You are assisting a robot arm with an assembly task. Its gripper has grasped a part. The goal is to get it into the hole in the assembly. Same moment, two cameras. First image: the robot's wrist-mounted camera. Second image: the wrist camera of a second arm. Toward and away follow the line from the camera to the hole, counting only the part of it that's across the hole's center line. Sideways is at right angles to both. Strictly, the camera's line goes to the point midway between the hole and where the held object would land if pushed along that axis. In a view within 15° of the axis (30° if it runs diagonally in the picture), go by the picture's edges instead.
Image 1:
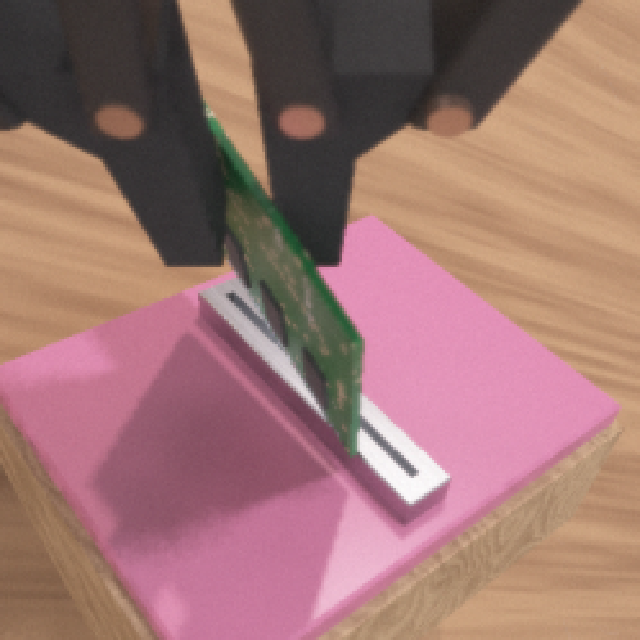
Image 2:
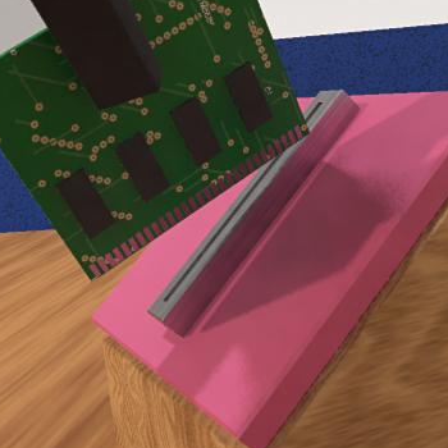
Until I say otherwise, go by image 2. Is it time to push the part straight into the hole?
No. Swing the part's back end 17° down in the image and 16° away from the camera, pivoting on its leading end. Roll it 7° counterclockwise, as seen from its back end. Shift the part 7 mm up in the image and 6 mm away from the camera. Then guide it straight in.
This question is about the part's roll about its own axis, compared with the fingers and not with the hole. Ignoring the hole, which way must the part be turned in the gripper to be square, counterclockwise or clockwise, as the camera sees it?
It must be turned clockwise in the gripper.
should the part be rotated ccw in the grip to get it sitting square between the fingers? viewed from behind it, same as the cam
no
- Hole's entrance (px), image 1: x=313, y=375
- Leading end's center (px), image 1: x=273, y=328
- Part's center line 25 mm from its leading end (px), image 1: x=260, y=264
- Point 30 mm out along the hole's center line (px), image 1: x=325, y=256
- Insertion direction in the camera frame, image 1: [-0.10, 0.66, 0.74]
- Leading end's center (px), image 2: x=203, y=204
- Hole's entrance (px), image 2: x=244, y=198
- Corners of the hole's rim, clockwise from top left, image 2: x=317, y=103, x=322, y=103, x=167, y=301, x=163, y=299
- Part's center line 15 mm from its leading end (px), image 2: x=176, y=152
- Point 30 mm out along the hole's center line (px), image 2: x=151, y=113
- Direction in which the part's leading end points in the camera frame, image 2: [0.31, 0.70, 0.64]
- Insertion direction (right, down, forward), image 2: [0.66, 0.61, 0.45]
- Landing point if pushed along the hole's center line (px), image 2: x=230, y=228
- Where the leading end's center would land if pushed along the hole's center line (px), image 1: x=272, y=359
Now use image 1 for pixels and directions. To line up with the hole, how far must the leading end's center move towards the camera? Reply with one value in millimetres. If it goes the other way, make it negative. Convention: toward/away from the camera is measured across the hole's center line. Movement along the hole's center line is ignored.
4
